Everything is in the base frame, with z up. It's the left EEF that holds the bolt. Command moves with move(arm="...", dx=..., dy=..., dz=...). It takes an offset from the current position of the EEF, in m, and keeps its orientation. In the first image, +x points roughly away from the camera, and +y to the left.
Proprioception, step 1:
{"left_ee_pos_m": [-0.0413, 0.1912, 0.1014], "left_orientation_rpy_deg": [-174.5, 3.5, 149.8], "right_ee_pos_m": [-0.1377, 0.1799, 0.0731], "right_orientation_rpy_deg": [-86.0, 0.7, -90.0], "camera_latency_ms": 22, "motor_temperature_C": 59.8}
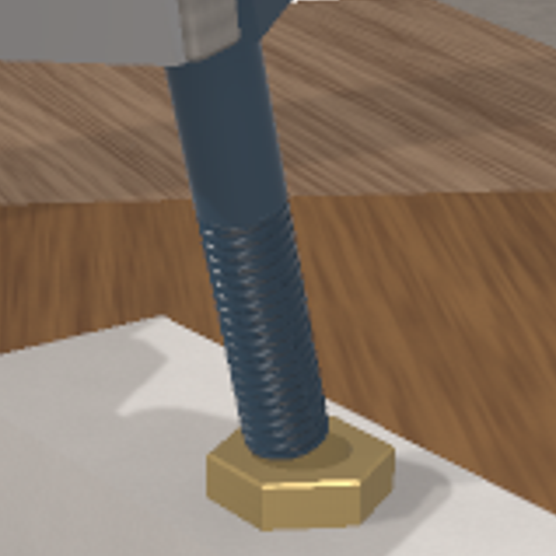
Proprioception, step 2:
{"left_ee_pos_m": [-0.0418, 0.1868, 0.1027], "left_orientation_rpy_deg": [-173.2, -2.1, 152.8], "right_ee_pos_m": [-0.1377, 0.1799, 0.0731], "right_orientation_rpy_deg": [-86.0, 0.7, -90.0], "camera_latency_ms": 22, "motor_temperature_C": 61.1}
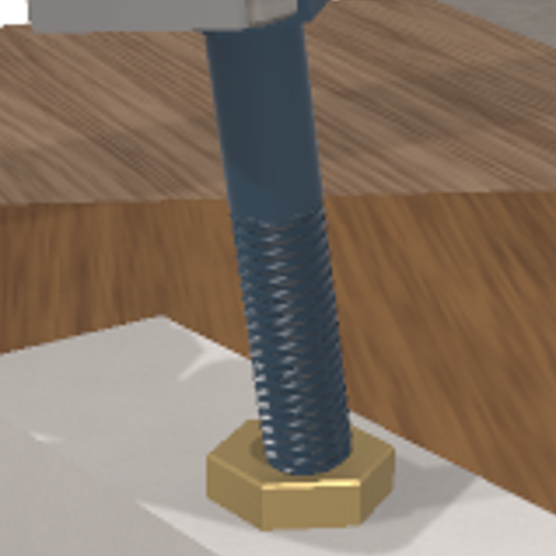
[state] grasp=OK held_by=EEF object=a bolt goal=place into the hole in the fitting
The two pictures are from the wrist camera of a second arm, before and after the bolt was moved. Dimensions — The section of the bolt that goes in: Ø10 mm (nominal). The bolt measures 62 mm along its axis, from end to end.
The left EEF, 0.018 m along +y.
move(arm="left", dx=0.0000, dy=0.0180, dz=0.0000)
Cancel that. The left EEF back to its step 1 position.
move(arm="left", dx=0.0005, dy=0.0044, dz=-0.0013)
